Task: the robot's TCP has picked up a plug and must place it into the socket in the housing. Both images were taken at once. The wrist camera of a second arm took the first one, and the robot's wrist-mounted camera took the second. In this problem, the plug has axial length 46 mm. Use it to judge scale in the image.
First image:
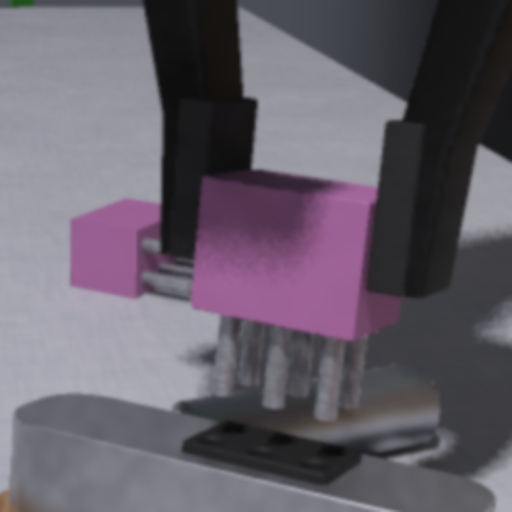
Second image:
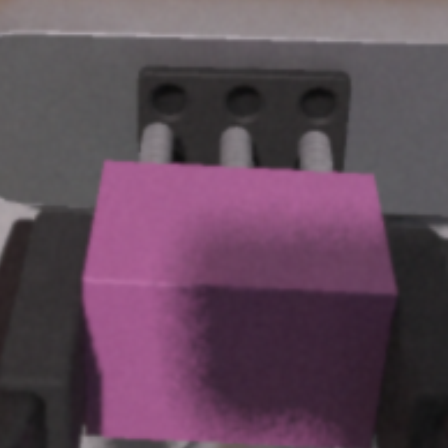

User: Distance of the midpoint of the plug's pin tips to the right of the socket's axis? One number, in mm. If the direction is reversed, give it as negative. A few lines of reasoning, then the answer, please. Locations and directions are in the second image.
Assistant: Tip at (233, 174), socket at (242, 136)
Gap along the axis ≈ 10.5 mm
Pushed straight in, it lands at (233, 140)
Its miss has a component of 9.3 px to the left
Scale that way ≈ 6.12 px/mm
Offset = 9.3 / 6.12 = 1.5 mm
So: -1.5
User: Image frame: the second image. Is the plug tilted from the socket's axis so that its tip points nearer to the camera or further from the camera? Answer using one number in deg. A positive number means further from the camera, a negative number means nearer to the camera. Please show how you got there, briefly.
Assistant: If it were straight, the plug would be seen about 31° from end-on
It's seen about 31° from end-on
Its tail end leans 31 - 31 = 0°
So: 0
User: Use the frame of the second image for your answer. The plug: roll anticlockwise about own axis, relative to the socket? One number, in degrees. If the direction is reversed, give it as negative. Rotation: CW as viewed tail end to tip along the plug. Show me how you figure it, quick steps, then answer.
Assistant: Across its tip, its midline runs from (146, 169) to (320, 178)
Matched to the socket, that would run from (146, 171) to (321, 176)
So it's rolled about 1° clockwise
So: -1
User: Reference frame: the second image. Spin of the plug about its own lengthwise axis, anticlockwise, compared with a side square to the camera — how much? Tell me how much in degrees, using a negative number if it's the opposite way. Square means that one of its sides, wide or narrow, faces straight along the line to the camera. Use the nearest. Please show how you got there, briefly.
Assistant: Across its tip, its midline runs from (146, 169) to (320, 178)
Square to the camera, that would run from (146, 174) to (321, 174)
So it's rolled about 3° clockwise
So: -3
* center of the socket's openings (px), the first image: (272, 445)
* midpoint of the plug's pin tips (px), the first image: (285, 399)
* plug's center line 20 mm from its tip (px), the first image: (295, 309)
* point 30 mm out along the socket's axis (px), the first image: (286, 310)
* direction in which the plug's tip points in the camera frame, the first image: [-0.08, 0.96, 0.28]
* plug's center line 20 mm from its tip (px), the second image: (233, 247)
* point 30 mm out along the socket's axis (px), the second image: (245, 240)
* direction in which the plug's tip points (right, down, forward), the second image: [0.02, -0.51, 0.86]
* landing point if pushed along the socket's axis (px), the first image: (280, 446)
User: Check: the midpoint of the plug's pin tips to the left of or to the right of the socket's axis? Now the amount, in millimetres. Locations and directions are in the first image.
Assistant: 1.7 mm right
